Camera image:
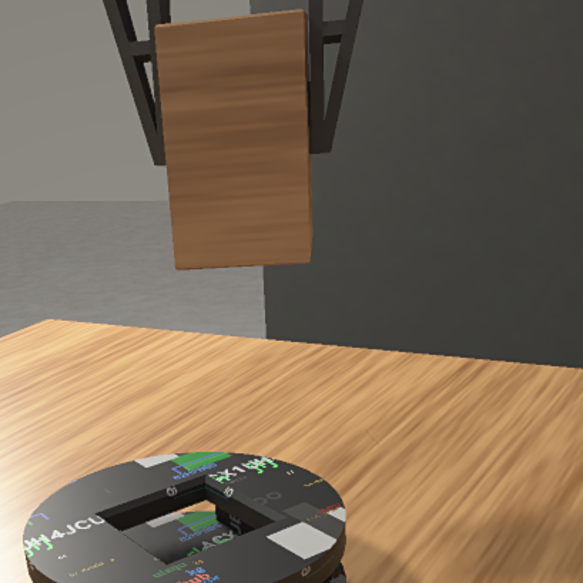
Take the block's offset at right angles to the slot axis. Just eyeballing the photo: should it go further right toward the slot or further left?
It should go further left.
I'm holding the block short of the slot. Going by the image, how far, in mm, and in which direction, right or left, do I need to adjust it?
19.4 mm, left
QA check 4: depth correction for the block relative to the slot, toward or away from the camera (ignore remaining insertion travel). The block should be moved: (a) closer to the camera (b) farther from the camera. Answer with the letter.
a
